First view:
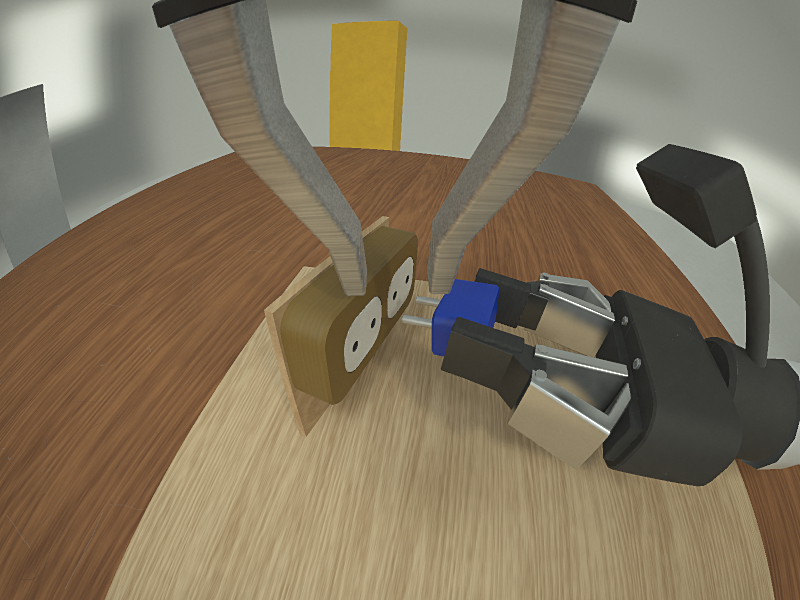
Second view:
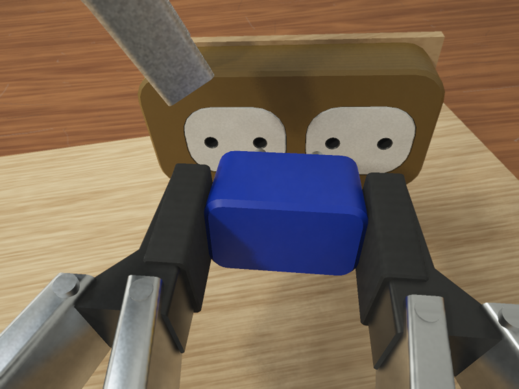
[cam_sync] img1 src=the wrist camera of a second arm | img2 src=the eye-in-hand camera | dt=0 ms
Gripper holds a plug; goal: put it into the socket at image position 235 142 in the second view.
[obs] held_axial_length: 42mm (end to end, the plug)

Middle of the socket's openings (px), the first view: (364, 334)
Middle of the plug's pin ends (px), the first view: (410, 308)
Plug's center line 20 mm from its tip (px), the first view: (448, 315)
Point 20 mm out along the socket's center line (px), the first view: (402, 346)
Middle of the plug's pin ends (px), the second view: (288, 154)
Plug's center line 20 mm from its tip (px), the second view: (286, 190)
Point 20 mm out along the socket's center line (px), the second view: (227, 177)
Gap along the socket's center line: 15.1 mm
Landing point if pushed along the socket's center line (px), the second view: (289, 128)
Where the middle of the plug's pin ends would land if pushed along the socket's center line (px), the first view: (383, 300)
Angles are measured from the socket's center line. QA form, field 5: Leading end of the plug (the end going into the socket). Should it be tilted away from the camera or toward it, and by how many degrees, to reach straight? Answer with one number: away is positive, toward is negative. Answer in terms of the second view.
-7°
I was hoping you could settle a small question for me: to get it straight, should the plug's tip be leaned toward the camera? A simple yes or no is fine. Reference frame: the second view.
Yes
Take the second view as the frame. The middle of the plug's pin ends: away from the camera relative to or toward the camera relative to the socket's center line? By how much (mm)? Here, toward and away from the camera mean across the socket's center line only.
10.1 mm toward
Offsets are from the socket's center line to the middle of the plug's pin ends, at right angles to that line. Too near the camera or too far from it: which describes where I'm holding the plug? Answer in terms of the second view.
Too near the camera.
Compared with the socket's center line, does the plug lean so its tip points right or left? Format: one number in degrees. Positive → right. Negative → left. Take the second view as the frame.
+1
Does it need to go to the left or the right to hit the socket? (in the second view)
left
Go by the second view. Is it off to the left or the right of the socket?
right
